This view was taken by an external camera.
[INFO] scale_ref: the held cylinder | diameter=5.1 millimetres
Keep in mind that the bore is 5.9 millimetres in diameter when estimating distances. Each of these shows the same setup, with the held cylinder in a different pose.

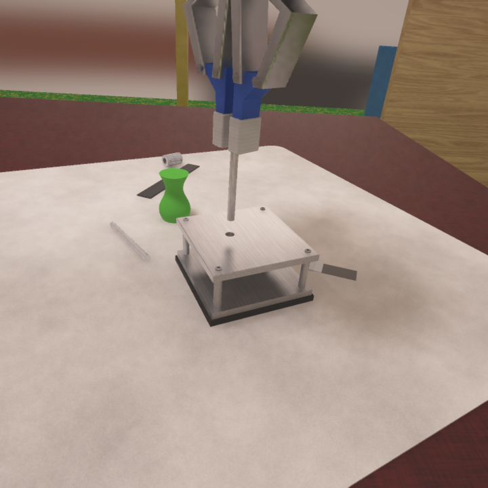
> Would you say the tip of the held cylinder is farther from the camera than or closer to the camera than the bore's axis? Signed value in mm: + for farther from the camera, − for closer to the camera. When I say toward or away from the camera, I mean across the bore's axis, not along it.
0.0
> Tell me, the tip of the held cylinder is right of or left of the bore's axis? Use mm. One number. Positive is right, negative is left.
0.0
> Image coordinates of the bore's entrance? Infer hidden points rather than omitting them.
(229, 234)
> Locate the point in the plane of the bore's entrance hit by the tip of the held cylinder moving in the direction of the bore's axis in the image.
(229, 234)
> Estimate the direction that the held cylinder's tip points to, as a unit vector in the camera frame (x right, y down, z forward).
[-0.06, 0.86, 0.50]

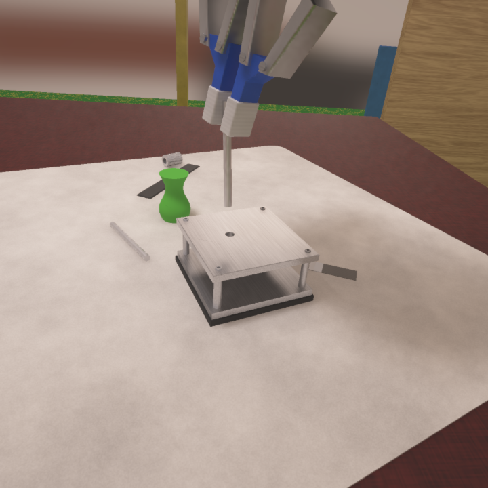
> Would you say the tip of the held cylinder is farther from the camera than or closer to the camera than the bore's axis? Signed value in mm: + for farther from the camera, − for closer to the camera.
-2.2
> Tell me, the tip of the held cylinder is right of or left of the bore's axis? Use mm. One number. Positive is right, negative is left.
-2.3
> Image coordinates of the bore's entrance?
(229, 234)
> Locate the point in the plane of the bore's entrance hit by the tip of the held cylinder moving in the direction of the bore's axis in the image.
(226, 235)
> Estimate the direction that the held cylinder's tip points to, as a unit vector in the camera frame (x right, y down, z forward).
[-0.01, 0.89, 0.45]

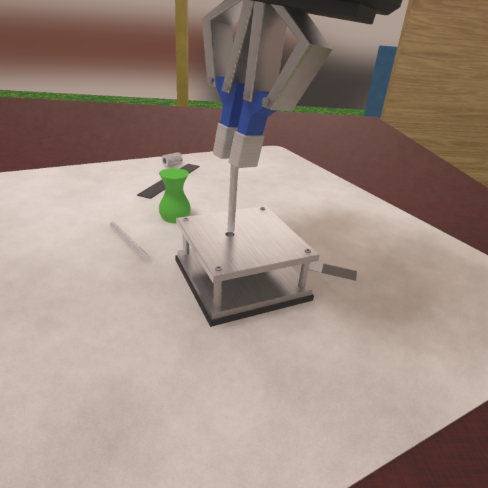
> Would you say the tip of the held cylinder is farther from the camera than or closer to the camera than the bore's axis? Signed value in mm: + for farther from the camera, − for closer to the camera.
1.1
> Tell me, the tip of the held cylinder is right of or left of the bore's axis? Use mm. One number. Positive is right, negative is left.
0.5
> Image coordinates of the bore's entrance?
(229, 234)
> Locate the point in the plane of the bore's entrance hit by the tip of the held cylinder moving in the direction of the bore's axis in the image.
(230, 233)
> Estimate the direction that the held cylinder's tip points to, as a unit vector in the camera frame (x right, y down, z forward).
[-0.07, 0.87, 0.49]

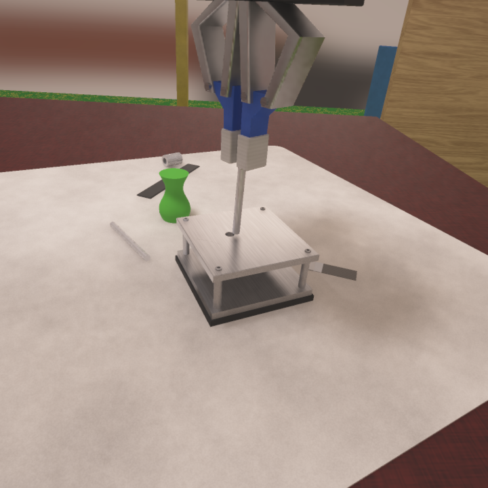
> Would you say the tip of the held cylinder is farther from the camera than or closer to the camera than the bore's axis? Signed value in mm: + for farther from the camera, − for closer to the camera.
-1.4
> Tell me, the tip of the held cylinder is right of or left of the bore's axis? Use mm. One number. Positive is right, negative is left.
4.0
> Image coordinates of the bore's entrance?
(229, 234)
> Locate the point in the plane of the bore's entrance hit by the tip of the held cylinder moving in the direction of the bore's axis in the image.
(235, 235)
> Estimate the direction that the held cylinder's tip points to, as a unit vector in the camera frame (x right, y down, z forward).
[-0.09, 0.86, 0.49]

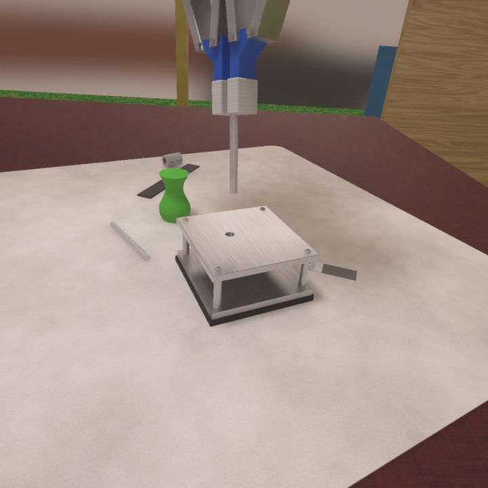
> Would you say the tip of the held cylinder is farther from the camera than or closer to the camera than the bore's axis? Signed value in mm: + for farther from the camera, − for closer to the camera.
3.6
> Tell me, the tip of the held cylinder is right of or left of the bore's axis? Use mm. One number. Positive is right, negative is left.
1.0
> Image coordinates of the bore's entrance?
(229, 234)
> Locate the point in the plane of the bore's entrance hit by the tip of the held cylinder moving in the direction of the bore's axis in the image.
(231, 231)
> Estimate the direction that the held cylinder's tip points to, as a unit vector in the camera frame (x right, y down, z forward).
[-0.01, 0.97, 0.26]

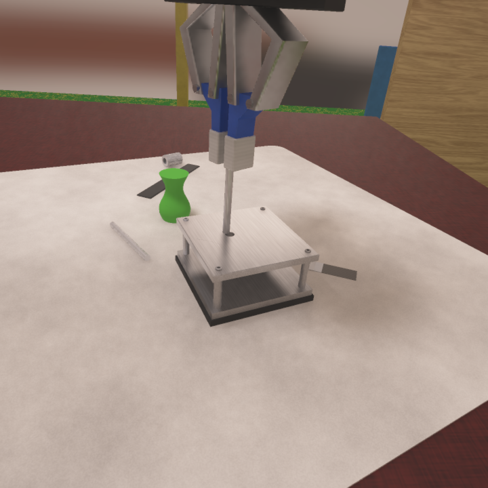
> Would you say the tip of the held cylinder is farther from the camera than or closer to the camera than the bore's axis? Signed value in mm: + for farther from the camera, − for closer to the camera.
2.4
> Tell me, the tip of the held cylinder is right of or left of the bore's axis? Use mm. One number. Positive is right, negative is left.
-2.7
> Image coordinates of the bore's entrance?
(229, 234)
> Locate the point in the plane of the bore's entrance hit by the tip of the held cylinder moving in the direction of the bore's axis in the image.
(226, 232)
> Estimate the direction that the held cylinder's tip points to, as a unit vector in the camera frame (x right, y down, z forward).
[-0.07, 0.86, 0.51]

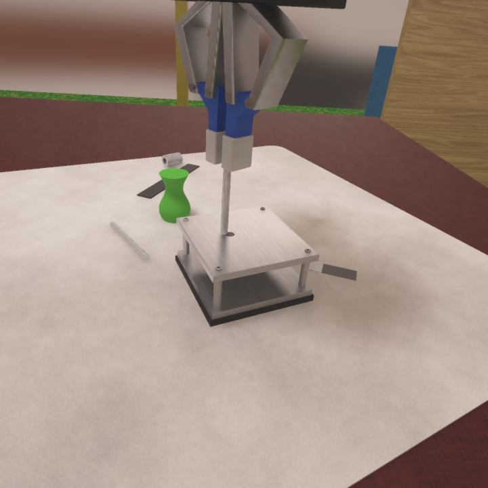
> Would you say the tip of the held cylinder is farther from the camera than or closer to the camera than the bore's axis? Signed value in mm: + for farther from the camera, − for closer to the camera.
-0.6
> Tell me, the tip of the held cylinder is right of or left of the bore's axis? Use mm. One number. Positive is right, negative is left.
-4.1
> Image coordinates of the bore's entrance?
(229, 234)
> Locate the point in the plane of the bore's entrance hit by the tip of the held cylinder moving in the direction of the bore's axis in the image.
(223, 234)
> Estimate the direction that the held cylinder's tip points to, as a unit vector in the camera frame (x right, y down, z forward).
[-0.07, 0.86, 0.51]

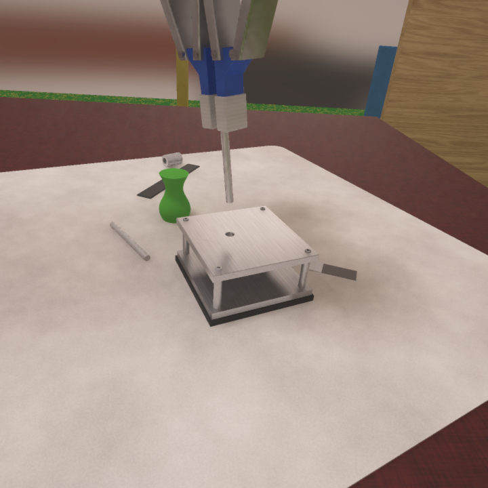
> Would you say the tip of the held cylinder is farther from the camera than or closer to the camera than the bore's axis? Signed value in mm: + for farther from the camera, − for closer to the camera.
7.7
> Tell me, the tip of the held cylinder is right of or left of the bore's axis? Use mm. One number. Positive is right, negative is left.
-1.3
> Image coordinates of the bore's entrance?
(229, 234)
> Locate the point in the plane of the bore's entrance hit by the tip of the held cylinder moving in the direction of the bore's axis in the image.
(228, 228)
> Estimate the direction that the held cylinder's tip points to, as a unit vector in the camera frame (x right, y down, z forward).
[0.06, 0.88, 0.47]
